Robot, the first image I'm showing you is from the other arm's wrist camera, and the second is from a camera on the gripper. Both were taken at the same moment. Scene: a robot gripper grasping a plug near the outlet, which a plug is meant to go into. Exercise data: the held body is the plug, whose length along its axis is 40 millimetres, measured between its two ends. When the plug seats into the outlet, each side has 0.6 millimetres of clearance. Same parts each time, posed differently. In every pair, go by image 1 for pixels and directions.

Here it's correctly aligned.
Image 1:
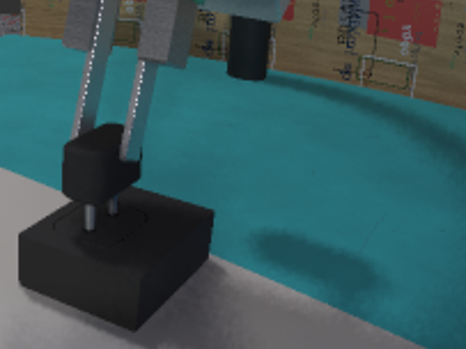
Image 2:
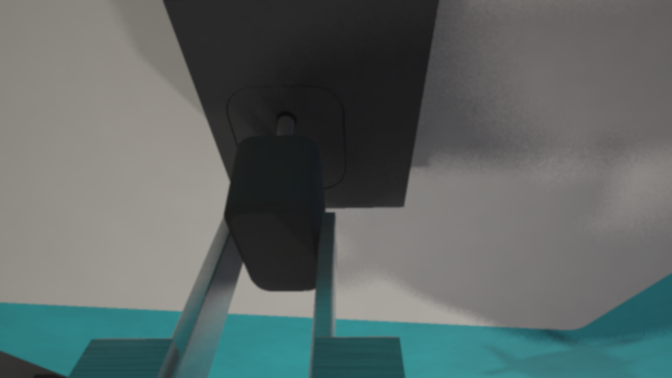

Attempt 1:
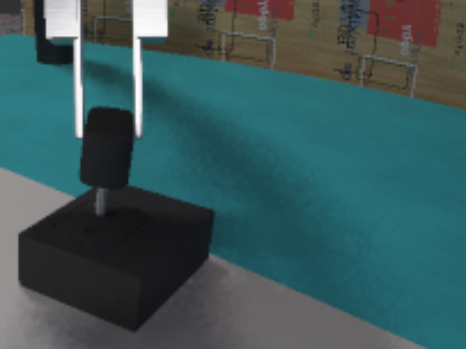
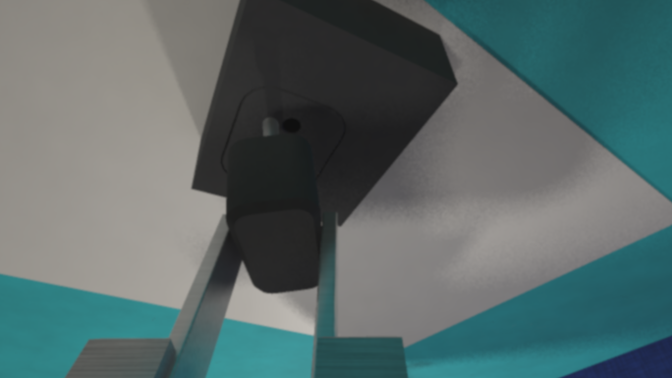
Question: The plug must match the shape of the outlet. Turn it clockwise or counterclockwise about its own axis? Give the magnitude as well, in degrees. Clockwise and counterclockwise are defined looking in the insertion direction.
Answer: clockwise, 28°
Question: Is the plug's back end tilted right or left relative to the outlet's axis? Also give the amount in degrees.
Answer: right, 4°
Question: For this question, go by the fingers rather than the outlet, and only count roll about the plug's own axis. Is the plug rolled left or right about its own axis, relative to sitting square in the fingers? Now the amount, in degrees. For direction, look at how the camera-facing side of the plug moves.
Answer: 0°
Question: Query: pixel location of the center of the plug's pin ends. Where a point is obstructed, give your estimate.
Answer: [100, 204]
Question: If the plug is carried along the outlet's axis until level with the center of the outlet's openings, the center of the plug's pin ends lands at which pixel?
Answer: [100, 215]
